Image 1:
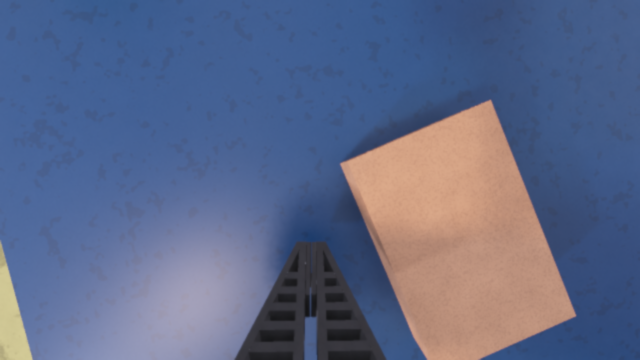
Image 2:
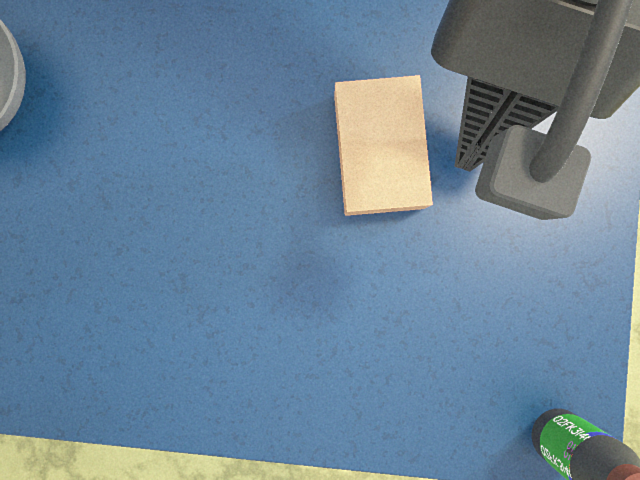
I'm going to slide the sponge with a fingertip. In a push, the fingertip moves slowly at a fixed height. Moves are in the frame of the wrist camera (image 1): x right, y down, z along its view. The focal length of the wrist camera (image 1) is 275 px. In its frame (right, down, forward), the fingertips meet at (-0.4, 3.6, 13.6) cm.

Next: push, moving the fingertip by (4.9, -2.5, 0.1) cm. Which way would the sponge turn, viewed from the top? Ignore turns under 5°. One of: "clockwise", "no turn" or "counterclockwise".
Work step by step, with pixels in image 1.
The push goes from (311, 253) to (409, 202).
In image 1, it goes mostly right.
The center of mass is at (447, 232).
The push's line passes above the center of mass.
Pushing right, above the center of mass, turns it clockwise.
Answer: clockwise

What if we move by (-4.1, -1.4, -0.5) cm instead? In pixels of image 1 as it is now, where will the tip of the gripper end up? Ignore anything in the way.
(224, 226)

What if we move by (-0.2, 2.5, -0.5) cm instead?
(307, 308)

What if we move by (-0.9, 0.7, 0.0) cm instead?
(292, 268)

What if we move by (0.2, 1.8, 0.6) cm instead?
(315, 285)
